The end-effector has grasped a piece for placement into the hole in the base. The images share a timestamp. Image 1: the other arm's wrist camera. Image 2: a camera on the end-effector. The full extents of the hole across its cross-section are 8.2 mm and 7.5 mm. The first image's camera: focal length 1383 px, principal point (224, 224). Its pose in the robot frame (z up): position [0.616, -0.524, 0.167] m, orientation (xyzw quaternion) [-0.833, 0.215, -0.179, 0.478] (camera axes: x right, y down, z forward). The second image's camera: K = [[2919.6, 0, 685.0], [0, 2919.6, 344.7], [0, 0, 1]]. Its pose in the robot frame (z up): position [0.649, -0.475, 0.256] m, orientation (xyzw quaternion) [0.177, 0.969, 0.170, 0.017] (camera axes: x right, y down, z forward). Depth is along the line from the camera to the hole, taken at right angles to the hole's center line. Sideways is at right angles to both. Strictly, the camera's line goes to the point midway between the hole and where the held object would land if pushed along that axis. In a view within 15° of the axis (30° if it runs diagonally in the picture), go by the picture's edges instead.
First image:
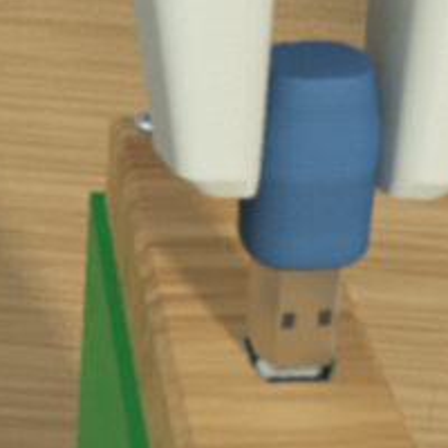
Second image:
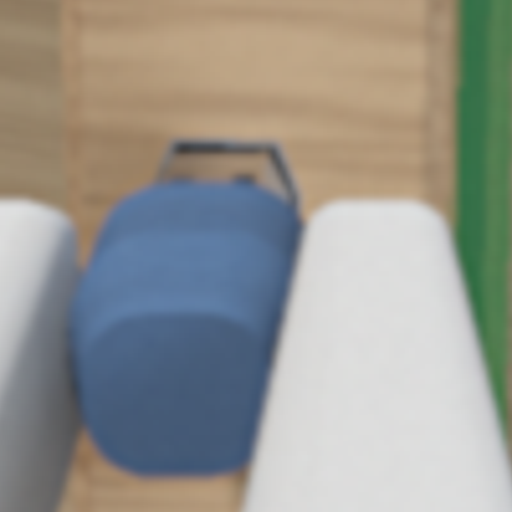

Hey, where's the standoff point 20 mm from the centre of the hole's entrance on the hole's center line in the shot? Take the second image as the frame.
(180, 317)

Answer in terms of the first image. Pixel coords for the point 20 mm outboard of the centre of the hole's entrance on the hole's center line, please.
(316, 178)

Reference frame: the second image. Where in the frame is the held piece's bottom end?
(223, 212)

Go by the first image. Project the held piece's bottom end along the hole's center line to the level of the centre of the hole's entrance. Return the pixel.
(291, 359)

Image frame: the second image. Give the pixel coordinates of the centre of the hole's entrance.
(226, 206)

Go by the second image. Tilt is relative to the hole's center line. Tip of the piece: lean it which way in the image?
Right

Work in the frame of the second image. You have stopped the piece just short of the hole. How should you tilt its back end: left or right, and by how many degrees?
Left, 3°

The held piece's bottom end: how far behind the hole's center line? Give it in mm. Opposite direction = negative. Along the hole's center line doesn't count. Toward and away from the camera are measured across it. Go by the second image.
0

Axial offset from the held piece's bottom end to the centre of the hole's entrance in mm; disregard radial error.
1 mm

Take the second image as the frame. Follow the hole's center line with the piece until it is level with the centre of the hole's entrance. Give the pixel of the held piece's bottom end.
(226, 205)

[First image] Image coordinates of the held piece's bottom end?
(293, 347)

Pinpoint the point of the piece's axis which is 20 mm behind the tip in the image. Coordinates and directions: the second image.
(195, 325)

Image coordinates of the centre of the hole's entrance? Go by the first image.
(291, 359)

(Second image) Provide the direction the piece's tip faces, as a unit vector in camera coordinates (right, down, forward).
[-0.08, -0.34, 0.94]

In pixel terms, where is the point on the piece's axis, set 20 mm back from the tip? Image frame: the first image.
(308, 165)

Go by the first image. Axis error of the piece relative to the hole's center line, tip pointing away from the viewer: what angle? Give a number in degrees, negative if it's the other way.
1
